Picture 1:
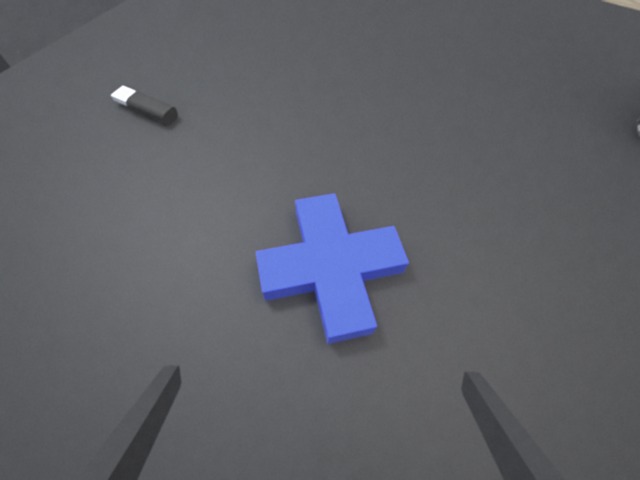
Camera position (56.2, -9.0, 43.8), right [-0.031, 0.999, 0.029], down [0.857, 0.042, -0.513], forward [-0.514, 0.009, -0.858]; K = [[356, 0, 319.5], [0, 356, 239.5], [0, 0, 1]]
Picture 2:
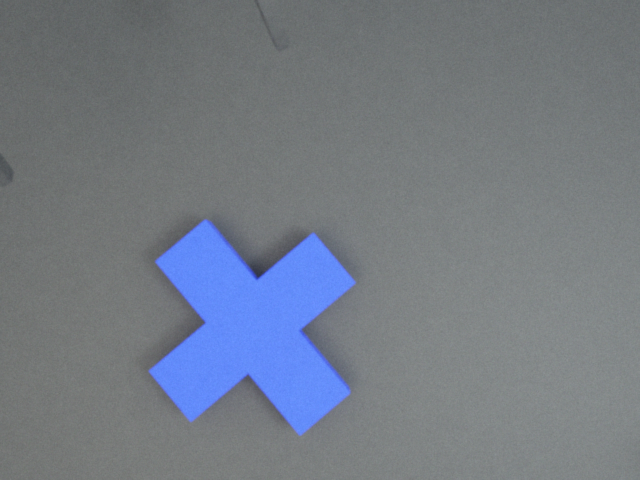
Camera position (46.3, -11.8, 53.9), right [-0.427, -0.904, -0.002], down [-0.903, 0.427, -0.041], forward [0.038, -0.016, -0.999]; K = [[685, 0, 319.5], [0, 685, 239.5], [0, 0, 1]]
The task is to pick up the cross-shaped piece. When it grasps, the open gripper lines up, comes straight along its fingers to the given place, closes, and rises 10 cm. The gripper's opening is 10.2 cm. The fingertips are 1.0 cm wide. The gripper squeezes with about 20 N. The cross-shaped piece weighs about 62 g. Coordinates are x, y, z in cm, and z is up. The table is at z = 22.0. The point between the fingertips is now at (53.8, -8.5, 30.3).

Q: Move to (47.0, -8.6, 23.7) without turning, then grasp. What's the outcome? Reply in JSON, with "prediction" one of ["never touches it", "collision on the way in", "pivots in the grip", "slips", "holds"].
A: {"prediction": "slips"}

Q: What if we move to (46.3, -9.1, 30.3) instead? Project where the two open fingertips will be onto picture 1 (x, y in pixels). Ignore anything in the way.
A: (206, 205) and (423, 211)

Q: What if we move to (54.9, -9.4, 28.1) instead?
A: (169, 413) and (426, 418)

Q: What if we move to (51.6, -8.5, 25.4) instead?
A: (219, 346) and (420, 351)

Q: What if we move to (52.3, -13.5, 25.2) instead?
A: (119, 357) and (322, 361)
